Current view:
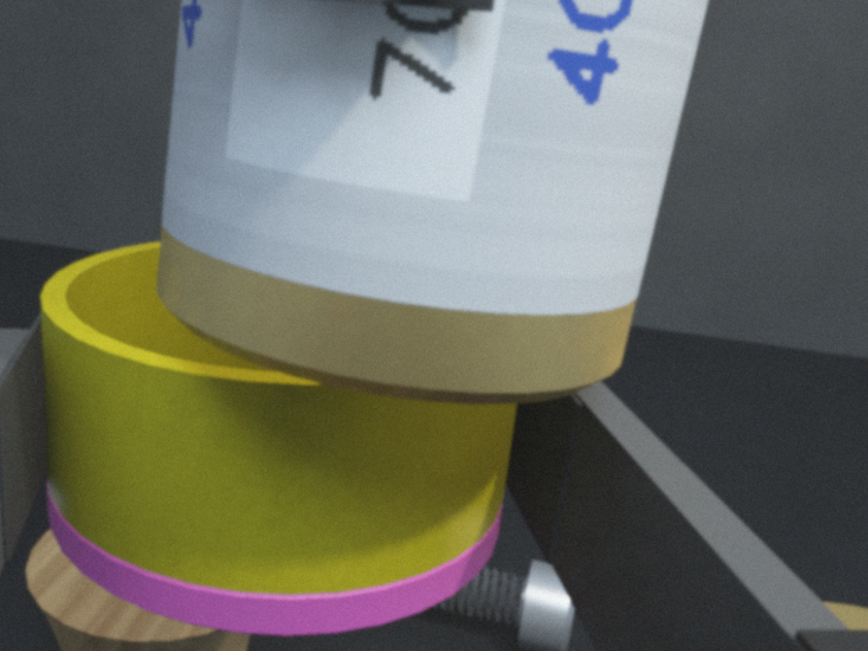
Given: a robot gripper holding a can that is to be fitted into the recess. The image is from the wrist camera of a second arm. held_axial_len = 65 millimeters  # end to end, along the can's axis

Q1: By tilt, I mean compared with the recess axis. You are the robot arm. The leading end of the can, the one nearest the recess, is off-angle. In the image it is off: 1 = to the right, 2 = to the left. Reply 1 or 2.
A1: 2
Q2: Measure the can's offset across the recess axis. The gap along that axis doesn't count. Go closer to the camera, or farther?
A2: Farther.
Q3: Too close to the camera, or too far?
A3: Too close.
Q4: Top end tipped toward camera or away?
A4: away
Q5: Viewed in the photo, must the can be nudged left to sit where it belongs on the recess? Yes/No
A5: Yes
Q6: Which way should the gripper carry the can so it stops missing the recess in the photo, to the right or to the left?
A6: It should carry it to the left.
